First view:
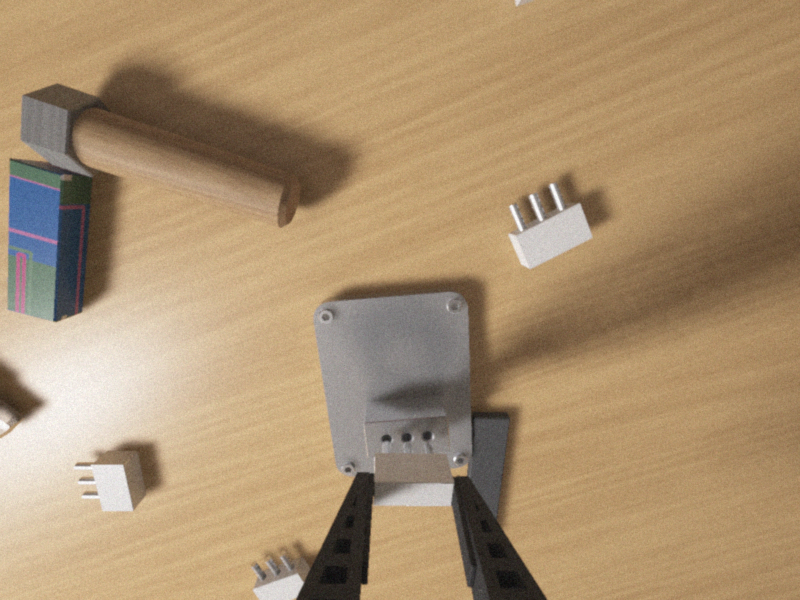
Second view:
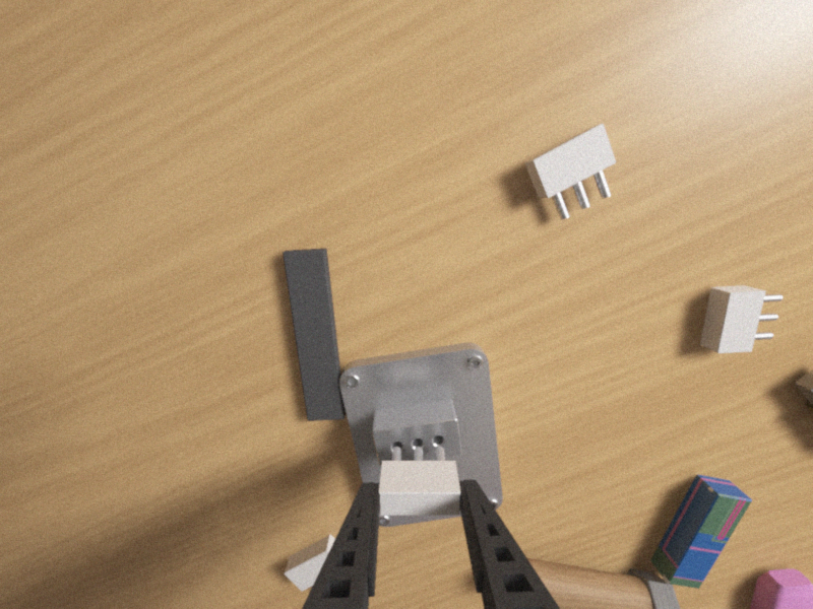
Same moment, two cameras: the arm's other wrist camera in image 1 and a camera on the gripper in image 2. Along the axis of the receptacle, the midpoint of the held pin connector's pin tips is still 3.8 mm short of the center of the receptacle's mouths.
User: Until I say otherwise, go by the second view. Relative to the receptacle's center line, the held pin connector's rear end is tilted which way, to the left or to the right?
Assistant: Left
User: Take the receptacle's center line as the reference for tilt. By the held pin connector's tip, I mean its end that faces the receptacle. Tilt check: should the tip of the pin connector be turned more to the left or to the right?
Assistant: left
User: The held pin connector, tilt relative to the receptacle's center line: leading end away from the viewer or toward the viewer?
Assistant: Toward
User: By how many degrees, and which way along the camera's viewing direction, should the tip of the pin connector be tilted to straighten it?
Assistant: 2° away from the camera
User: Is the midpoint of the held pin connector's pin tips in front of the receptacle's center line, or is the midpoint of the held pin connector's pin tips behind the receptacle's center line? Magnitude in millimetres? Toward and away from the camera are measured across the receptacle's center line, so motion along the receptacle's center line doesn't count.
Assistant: 0.2 mm in front
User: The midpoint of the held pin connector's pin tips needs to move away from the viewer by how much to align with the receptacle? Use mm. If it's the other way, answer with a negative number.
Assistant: +0.2
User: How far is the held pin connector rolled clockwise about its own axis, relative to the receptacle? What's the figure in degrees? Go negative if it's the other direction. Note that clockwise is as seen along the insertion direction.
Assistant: +8
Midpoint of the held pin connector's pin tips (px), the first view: (407, 445)
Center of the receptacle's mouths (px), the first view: (407, 438)
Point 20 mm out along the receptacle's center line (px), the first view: (409, 476)
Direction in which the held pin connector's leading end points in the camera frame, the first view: [-0.06, -0.25, 0.97]
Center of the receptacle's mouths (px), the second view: (417, 444)
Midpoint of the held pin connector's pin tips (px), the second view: (418, 450)
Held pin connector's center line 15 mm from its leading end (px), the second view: (419, 481)
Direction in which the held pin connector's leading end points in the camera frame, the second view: [0.01, -0.31, 0.95]
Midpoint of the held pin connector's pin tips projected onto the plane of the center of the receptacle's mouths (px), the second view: (417, 443)
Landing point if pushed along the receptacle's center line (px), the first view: (407, 438)
